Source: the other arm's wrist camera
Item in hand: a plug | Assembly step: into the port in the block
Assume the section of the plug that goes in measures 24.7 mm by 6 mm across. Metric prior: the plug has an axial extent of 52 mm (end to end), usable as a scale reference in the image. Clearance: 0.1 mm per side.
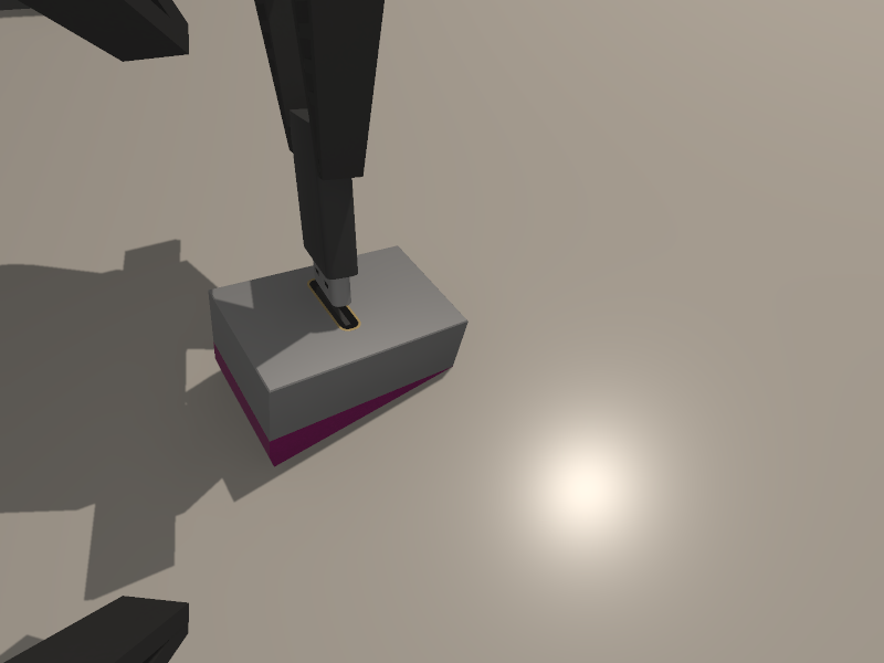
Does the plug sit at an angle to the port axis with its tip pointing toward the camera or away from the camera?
toward
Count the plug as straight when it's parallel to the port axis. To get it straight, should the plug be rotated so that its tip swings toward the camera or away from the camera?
Away from the camera
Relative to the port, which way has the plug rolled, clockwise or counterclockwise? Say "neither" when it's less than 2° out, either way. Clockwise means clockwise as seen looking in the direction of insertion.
clockwise
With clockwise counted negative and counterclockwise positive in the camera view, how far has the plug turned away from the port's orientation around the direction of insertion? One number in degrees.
-12.1°
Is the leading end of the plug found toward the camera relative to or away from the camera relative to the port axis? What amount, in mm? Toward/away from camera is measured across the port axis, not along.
1.7 mm away
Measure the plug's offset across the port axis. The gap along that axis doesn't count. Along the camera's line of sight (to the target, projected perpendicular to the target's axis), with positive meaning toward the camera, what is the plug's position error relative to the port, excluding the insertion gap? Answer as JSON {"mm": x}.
{"mm": -1.7}
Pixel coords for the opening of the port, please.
[333, 303]
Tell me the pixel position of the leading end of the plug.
[332, 290]
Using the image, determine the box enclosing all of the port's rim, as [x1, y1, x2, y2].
[310, 279, 357, 328]
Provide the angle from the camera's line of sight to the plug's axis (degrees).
64.8
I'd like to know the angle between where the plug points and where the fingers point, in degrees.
0.0
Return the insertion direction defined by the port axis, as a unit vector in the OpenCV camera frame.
[-0.22, 0.70, 0.68]
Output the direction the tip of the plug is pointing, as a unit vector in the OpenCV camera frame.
[-0.03, 0.86, 0.50]
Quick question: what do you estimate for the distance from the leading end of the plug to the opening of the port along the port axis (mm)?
3.8
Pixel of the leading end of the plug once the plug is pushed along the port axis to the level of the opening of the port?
[331, 299]
